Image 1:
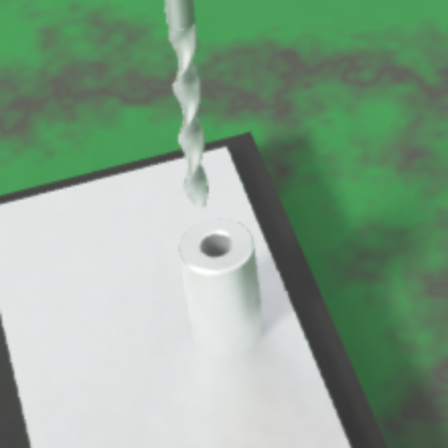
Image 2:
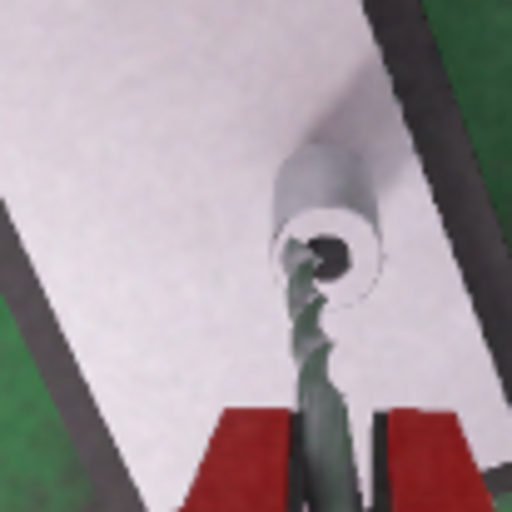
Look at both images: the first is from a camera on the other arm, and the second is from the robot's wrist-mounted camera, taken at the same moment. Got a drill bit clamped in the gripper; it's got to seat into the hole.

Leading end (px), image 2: (300, 251)
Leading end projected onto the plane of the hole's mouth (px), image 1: (201, 228)

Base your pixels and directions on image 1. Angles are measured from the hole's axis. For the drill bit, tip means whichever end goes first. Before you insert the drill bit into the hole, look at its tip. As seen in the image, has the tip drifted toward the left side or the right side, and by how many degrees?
The left side, 3 degrees

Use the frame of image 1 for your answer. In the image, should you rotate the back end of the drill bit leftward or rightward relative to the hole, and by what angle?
Leftward, 3°
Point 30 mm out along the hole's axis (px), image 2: (330, 374)
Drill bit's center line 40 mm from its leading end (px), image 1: (180, 14)
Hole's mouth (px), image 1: (215, 244)
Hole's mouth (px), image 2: (326, 259)
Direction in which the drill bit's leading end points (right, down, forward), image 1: [-0.03, 0.70, 0.72]
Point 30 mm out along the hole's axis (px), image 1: (196, 115)

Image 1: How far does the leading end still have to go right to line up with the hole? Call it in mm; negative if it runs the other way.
2.1

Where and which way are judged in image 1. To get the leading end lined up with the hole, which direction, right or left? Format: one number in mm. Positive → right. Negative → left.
2.1
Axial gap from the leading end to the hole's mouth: 7.0 mm
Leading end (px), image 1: (196, 200)
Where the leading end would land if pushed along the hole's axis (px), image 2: (300, 228)

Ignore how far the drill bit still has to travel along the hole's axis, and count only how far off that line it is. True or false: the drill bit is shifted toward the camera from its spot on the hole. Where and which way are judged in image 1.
False
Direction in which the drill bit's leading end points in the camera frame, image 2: [-0.10, -0.29, 0.95]
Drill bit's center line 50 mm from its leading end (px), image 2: (330, 474)
